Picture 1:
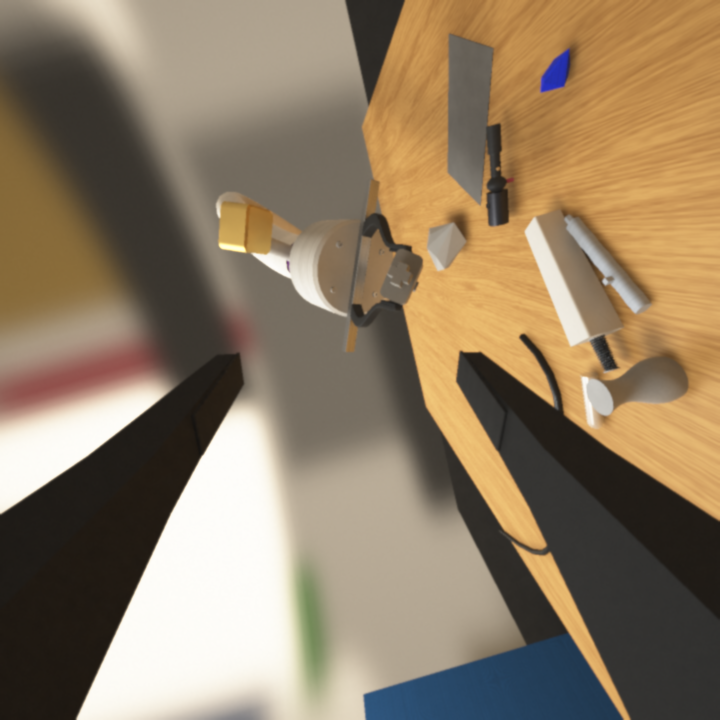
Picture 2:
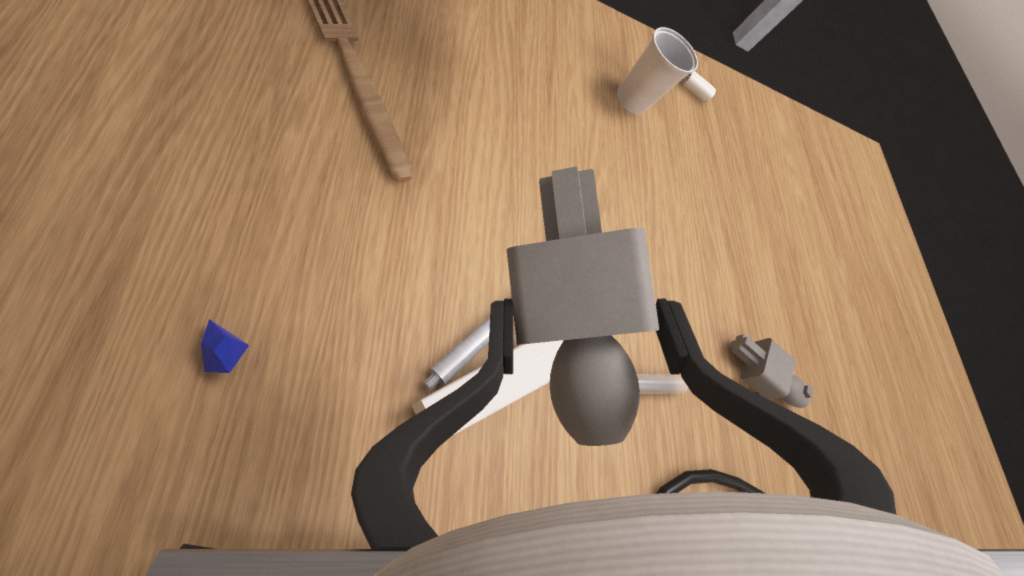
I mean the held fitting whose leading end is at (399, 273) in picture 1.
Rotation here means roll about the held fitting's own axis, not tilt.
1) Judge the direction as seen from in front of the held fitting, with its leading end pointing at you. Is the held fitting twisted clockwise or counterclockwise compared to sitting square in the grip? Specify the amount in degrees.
Clockwise, 13°
